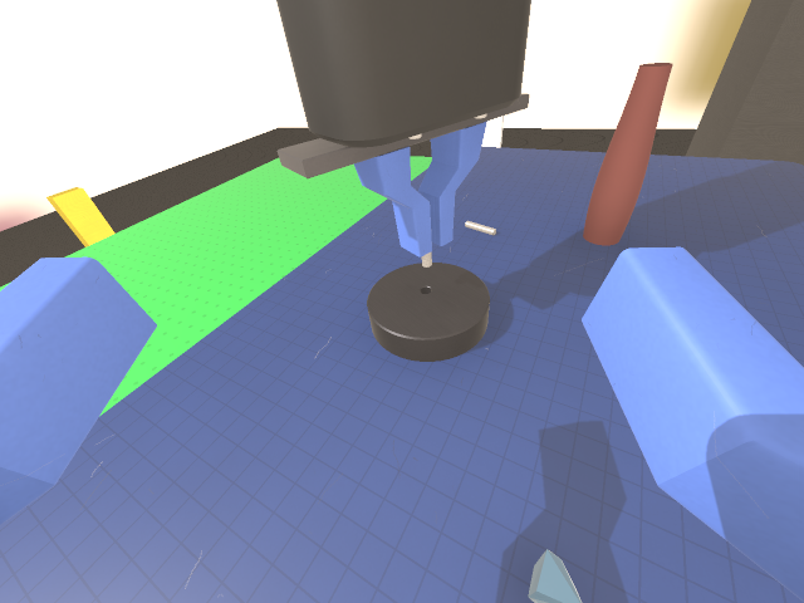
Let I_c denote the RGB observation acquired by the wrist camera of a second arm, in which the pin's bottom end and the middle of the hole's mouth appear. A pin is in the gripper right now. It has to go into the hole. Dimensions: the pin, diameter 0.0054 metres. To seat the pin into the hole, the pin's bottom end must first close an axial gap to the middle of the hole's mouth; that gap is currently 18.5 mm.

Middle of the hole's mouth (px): x=425, y=289
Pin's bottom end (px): x=427, y=265
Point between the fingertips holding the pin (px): x=426, y=243
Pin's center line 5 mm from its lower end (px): x=426, y=257
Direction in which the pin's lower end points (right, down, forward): [0.09, 0.77, 0.63]
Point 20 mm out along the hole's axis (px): x=423, y=261
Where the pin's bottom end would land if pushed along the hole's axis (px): x=428, y=291
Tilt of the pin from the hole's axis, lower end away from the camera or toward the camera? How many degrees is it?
Unclear from this view: somewhere between 23° toward and 18° away. A closer look or another angle would help.
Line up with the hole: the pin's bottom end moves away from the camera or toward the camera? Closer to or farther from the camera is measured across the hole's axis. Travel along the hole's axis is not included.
Away
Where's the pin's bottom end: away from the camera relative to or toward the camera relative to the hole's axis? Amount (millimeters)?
Toward, 2.1 mm
